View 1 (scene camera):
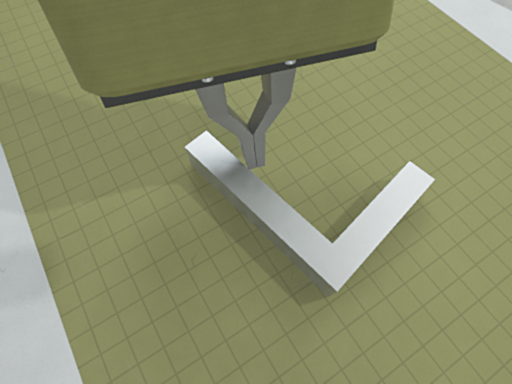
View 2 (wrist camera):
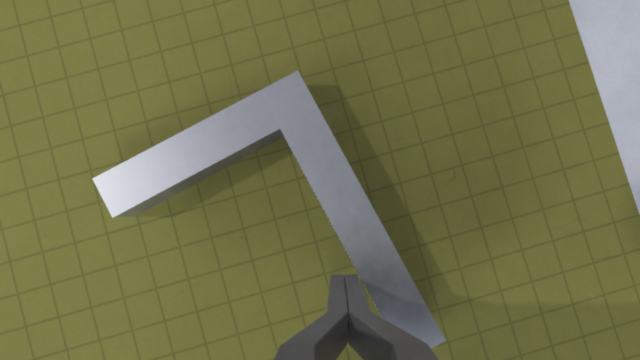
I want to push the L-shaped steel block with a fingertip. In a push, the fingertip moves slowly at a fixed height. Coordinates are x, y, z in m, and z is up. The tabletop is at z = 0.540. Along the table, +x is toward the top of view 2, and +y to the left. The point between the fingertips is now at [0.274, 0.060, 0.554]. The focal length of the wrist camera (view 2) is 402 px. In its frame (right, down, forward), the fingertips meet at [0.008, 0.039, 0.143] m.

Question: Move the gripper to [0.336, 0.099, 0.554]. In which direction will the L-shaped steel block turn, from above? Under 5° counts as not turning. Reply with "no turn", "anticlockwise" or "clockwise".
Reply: no turn
